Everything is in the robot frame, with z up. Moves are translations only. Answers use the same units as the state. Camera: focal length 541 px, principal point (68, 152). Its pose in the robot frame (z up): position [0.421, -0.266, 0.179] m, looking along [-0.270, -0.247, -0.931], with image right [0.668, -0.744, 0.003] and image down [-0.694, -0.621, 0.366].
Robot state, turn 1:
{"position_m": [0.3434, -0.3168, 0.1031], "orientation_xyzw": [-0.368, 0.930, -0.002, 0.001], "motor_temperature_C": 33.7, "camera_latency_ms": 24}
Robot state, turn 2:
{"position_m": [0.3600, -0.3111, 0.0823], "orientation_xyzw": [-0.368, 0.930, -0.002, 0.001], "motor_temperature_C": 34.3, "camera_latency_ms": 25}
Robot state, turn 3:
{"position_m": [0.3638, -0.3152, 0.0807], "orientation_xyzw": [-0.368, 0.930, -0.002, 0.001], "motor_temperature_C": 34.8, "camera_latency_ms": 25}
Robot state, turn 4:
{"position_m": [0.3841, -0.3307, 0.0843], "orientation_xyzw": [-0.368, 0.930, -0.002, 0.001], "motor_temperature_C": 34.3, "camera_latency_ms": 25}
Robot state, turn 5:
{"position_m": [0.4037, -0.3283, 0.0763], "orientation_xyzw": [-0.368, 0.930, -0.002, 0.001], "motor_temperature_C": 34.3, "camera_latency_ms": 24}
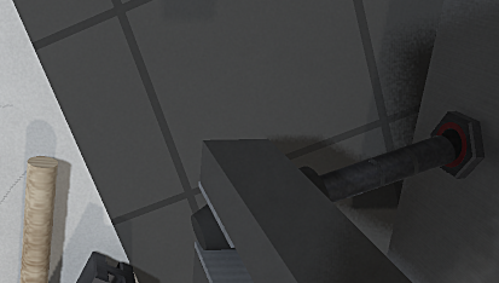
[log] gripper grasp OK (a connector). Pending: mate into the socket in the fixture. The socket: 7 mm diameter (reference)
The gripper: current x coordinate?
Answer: 0.4037
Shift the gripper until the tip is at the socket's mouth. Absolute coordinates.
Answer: [0.4046, -0.3285, 0.0758]
